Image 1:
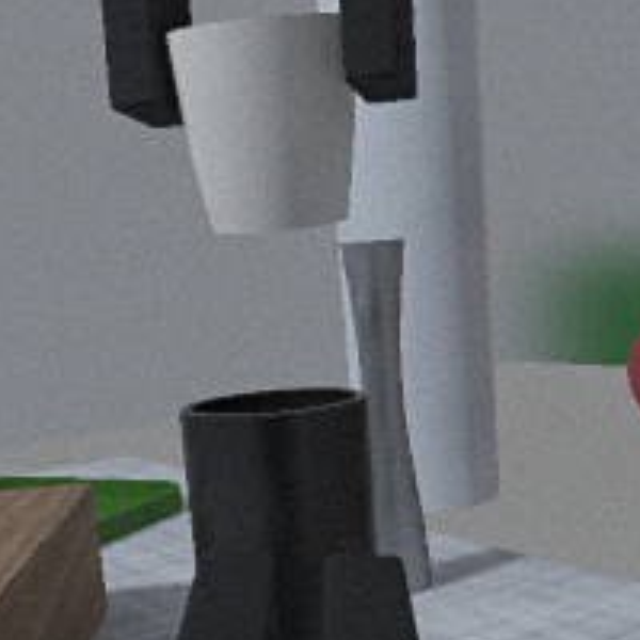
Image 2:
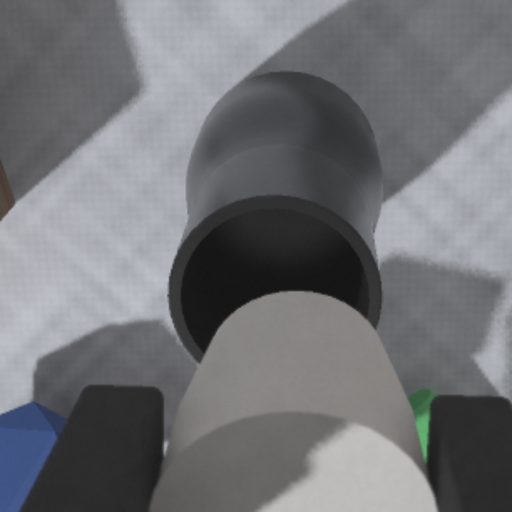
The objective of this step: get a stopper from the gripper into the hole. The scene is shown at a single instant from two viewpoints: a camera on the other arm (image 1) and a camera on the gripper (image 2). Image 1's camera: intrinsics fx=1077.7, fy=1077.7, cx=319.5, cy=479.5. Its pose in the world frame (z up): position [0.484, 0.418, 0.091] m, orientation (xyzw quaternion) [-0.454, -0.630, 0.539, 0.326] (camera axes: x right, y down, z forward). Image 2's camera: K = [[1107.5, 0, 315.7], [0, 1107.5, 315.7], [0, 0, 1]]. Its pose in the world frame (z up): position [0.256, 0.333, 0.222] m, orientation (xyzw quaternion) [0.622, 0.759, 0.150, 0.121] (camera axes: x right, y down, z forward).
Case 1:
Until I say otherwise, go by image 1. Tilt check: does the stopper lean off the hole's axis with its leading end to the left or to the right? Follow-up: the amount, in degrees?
right, 1 degree
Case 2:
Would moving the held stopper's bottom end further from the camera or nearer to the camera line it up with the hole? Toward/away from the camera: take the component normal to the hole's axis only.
nearer
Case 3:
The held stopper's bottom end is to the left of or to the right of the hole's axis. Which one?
right
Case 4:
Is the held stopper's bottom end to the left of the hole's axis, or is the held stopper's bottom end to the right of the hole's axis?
right
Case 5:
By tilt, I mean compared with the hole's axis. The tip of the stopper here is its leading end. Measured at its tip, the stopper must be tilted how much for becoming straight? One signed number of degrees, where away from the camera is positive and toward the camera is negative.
-7°
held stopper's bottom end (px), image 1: (281, 224)
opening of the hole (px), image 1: (273, 400)
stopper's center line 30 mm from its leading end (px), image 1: (260, 31)
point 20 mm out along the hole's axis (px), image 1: (262, 282)
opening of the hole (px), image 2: (275, 299)
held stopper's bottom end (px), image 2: (296, 370)
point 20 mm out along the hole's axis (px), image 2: (270, 353)
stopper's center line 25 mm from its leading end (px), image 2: (294, 496)
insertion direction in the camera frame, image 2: [0.00, -0.38, 0.93]
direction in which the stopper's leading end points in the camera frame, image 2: [0.00, -0.49, 0.87]
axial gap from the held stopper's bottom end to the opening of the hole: 29.3 mm
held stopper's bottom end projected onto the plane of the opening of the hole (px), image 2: (299, 288)
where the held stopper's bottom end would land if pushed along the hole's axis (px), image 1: (296, 398)
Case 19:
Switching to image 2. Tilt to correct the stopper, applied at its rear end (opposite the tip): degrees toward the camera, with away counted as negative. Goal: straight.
7°
